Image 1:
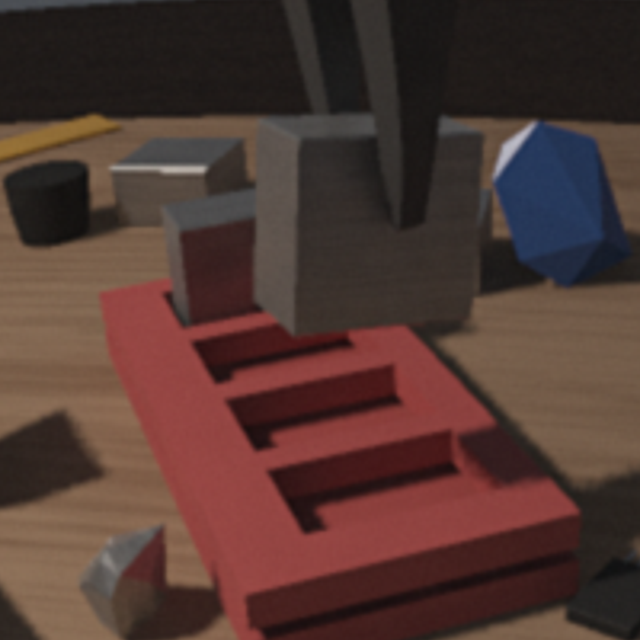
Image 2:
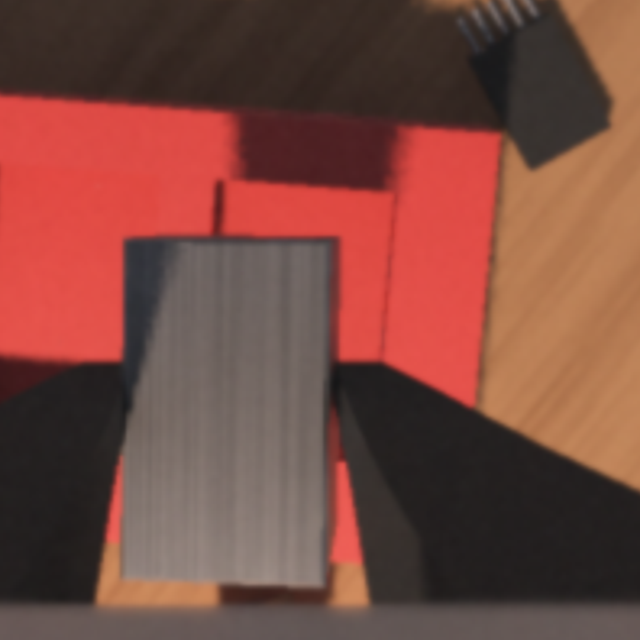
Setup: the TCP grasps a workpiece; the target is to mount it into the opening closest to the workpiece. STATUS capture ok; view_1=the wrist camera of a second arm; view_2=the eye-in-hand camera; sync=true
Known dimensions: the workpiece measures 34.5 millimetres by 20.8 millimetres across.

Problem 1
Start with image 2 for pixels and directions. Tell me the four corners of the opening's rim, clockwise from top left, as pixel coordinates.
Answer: (214, 179), (397, 193), (373, 464), (195, 449)

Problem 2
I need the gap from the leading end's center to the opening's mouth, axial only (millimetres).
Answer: 33.4

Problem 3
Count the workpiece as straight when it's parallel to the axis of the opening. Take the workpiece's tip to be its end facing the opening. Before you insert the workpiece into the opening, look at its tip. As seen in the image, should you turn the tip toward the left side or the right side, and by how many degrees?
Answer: The left side, 3 degrees

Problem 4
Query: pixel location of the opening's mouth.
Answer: (294, 323)

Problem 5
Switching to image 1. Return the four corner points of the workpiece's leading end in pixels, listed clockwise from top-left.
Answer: (258, 304), (421, 288), (467, 319), (295, 337)

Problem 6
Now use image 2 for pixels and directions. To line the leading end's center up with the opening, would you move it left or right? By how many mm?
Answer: 4.8 mm right

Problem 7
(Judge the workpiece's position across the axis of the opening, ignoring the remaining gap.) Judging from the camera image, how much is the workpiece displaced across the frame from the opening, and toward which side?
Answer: 4.8 mm toward the left

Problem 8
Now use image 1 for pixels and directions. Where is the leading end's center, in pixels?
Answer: (362, 311)

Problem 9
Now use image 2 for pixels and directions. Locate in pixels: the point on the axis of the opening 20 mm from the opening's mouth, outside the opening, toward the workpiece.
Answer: (293, 353)

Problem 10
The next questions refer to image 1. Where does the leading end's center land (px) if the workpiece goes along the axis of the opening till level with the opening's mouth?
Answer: (372, 467)

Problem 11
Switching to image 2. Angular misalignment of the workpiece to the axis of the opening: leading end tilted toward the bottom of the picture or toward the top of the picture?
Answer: down

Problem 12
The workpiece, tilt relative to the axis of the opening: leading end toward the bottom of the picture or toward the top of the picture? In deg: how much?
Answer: 7° down

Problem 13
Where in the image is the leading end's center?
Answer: (254, 376)

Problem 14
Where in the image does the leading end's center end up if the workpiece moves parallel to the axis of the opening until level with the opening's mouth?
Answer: (261, 323)

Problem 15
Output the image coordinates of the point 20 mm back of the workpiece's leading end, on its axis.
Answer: (238, 394)

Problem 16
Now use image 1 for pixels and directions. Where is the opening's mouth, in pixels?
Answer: (382, 478)

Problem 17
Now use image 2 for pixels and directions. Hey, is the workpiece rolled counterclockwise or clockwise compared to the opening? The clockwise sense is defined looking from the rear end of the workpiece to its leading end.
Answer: counterclockwise

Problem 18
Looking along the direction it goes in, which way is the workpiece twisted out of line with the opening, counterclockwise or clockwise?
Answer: It's twisted 4° counterclockwise out of line.

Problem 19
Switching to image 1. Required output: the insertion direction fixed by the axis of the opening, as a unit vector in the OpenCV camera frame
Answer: [0.05, 0.81, 0.59]

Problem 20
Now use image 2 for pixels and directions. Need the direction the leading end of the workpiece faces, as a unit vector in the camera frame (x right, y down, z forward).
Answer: [0.10, -0.01, 1.00]
